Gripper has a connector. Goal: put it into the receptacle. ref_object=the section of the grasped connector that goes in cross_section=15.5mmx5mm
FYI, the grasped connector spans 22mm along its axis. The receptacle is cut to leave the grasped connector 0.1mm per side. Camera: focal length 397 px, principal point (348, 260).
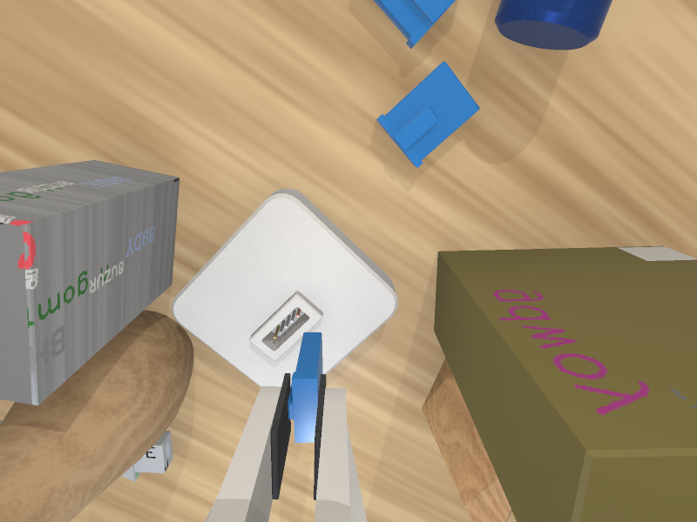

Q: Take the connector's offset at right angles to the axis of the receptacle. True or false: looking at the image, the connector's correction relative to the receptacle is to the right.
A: False
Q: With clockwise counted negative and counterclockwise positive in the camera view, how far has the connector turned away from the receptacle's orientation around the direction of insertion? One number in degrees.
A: +45°
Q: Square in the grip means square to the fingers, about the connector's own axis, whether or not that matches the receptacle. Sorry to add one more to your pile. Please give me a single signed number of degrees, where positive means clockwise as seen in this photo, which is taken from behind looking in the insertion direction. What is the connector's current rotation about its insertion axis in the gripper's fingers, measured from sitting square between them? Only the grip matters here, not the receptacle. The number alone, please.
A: -2
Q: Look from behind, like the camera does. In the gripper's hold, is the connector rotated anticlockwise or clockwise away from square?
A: It's rotated anticlockwise by 2 degrees.
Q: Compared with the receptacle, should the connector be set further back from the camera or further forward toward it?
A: Further forward
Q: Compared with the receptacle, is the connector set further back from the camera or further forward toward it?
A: Further back
